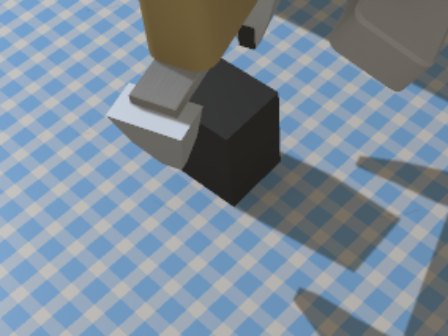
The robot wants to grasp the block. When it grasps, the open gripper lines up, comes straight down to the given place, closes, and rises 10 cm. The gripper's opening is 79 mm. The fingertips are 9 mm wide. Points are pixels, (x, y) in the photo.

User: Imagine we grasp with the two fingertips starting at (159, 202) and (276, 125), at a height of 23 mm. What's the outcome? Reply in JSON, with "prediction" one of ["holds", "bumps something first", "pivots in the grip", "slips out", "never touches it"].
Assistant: {"prediction": "holds"}
